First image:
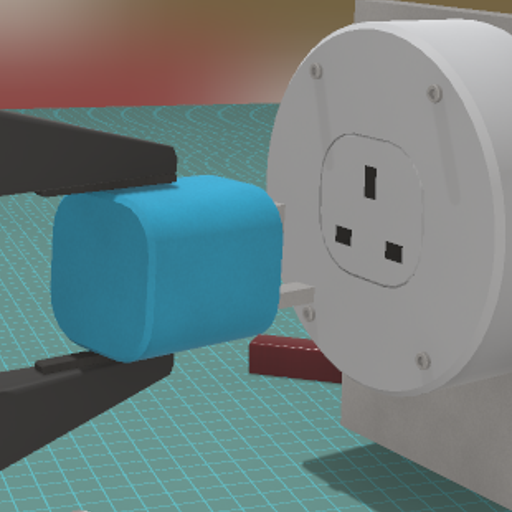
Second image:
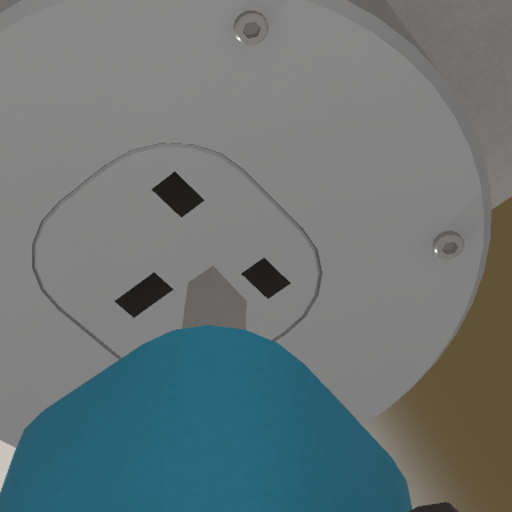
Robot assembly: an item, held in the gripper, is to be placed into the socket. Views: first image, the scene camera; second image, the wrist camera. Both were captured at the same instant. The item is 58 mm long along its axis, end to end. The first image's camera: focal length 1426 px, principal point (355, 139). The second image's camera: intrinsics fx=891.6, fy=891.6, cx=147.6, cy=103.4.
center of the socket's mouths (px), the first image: (369, 209)
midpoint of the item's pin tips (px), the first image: (278, 247)
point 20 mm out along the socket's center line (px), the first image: (309, 217)
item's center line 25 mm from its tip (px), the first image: (205, 258)
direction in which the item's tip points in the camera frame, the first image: [0.68, -0.05, 0.73]
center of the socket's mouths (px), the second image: (178, 270)
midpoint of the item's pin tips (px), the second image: (215, 386)
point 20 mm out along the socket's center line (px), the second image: (185, 357)
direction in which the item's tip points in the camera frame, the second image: [0.12, -0.37, 0.92]
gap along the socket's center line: 31.4 mm
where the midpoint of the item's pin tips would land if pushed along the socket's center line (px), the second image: (198, 241)
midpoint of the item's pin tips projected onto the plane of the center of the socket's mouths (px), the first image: (373, 233)

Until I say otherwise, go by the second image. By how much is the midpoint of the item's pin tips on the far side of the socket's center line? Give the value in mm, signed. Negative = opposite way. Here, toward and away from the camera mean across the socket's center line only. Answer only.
-5.3

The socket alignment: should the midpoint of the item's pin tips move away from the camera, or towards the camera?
away

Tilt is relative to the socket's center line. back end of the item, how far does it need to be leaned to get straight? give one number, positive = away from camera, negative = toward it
+6.0°

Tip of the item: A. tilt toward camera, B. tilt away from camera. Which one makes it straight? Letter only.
A

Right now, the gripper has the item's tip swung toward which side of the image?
Right

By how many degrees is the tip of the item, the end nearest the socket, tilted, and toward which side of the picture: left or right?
7.4° to the right
